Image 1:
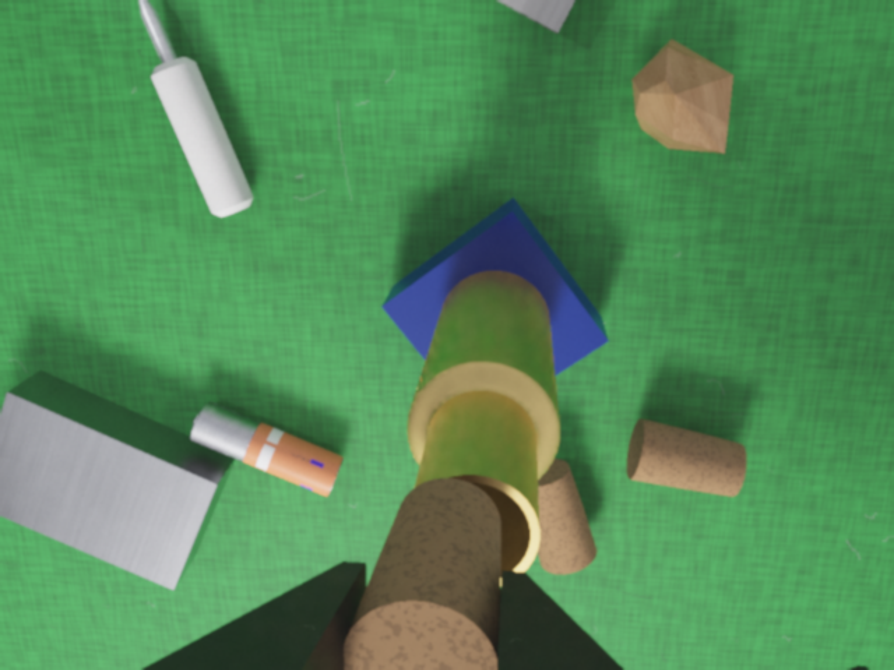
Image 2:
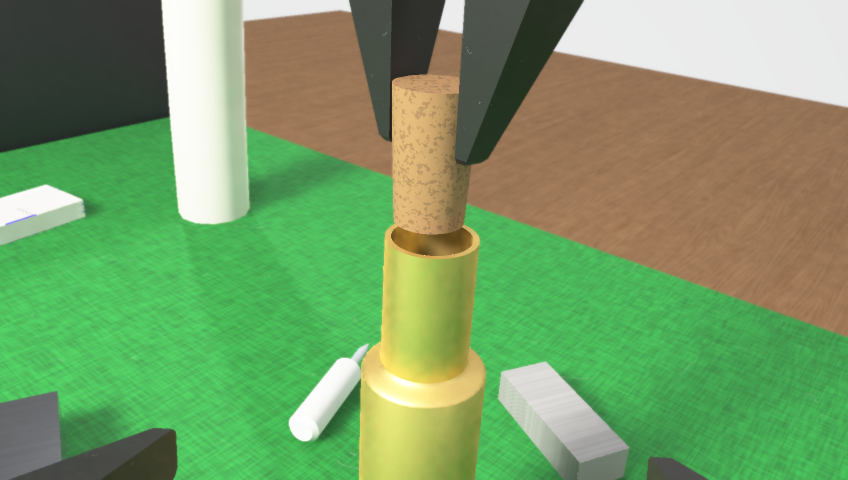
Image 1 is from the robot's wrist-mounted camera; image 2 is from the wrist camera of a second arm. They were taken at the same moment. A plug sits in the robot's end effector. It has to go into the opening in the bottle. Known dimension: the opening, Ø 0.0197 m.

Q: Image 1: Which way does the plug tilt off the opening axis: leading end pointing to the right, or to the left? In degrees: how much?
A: Right, 1°
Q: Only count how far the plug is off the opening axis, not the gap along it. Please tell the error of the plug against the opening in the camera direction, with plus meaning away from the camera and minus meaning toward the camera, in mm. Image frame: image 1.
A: -2.7 mm
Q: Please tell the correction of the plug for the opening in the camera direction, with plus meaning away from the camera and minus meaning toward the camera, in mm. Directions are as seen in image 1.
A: +2.7 mm
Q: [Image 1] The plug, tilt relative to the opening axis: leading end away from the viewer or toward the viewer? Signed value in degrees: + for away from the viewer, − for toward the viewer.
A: 1
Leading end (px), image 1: [448, 524]
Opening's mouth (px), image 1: [472, 534]
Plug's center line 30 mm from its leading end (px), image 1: [423, 649]
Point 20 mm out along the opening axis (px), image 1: [463, 612]
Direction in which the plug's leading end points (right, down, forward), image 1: [0.10, -0.31, 0.94]
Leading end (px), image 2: [428, 220]
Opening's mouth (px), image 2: [432, 237]
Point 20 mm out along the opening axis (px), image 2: [437, 157]
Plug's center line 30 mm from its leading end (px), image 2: [435, 98]
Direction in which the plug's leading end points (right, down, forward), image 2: [-0.05, 0.92, 0.40]
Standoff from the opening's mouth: 0.23 cm
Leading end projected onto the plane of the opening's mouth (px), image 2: [428, 228]
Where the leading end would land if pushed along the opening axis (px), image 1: [450, 516]
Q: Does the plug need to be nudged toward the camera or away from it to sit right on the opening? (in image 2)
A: Toward it
